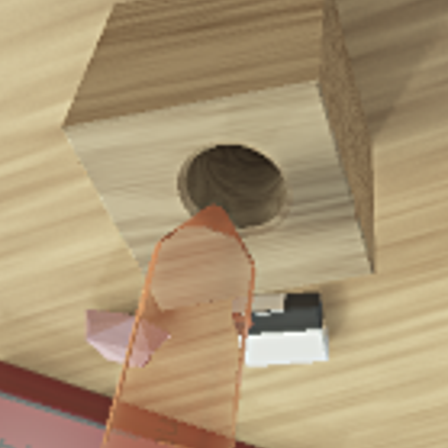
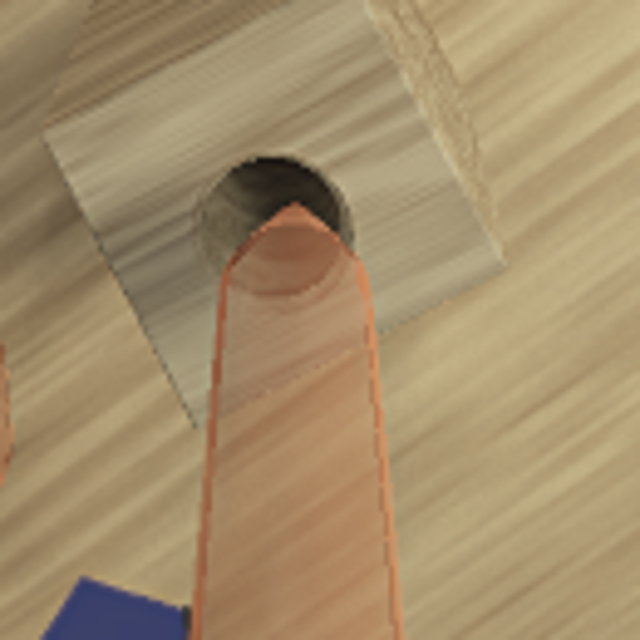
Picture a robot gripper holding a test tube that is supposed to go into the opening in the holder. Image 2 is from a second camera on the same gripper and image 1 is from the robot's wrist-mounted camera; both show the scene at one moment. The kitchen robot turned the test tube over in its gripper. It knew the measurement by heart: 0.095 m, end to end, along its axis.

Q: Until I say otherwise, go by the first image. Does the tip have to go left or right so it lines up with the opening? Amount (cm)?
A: Right, 0.3 cm

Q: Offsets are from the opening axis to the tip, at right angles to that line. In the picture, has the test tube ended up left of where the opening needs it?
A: Yes
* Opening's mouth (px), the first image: (235, 192)
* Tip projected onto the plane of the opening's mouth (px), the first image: (216, 203)

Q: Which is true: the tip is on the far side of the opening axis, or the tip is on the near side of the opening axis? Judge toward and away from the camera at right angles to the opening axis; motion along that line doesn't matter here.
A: Far side
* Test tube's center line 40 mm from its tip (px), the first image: (180, 387)
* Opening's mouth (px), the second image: (271, 233)
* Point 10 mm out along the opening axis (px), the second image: (269, 286)
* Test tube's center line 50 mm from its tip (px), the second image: (296, 594)
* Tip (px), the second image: (294, 222)
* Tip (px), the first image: (214, 215)
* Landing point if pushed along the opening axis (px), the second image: (294, 206)
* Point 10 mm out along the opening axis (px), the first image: (230, 227)
